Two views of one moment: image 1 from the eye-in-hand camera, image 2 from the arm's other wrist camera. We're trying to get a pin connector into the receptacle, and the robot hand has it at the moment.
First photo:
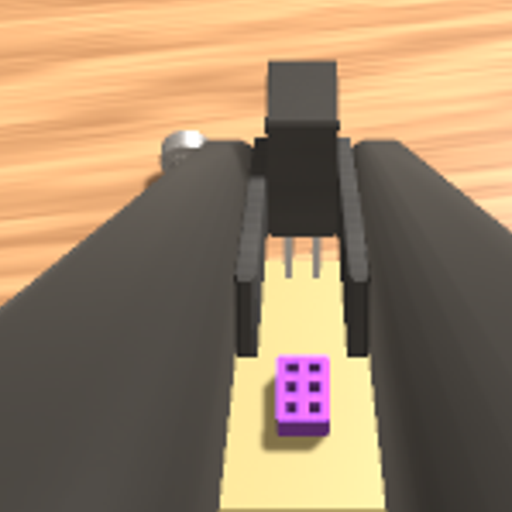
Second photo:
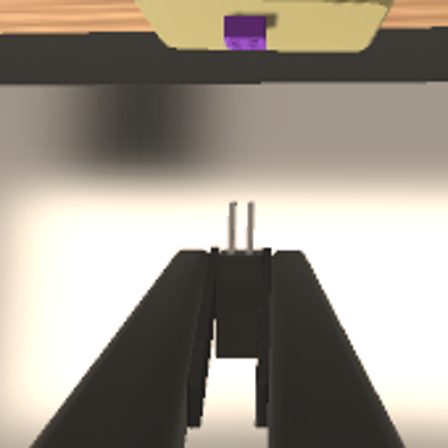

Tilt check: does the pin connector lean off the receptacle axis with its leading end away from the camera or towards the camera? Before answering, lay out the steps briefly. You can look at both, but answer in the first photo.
Leading end at (302, 254)
20 mm back along its center line: (302, 140)
If it were straight, that would be at (302, 145)
The difference has a component of 6.0 px away from the camera
At about 6.05 px/mm, that's 6.0 / 6.05 = 1.0 mm
Its back end leans asin(1.0 / 20) = 3° that way, so its leading end points towards the camera
Answer: towards
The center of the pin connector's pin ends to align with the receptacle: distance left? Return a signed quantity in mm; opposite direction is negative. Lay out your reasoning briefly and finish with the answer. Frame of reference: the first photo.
Leading end at (302, 254), receptacle at (303, 387)
Gap along the axis ≈ 31.2 mm
Pushed straight in, it lands at (302, 383)
Its miss has a component of 0.7 px left
Scale that way ≈ 6.55 px/mm
Offset = 0.7 / 6.55 = 0.1 mm
Answer: -0.1
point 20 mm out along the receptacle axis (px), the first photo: (303, 309)
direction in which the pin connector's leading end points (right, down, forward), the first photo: [0.00, 0.71, 0.70]
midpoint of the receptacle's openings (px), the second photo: (245, 43)
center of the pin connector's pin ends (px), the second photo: (241, 202)
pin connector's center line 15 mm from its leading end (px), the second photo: (240, 282)
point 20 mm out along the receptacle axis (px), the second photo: (242, 144)
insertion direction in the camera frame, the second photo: [0.01, -0.98, 0.20]
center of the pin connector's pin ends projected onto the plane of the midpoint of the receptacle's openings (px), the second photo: (246, 44)
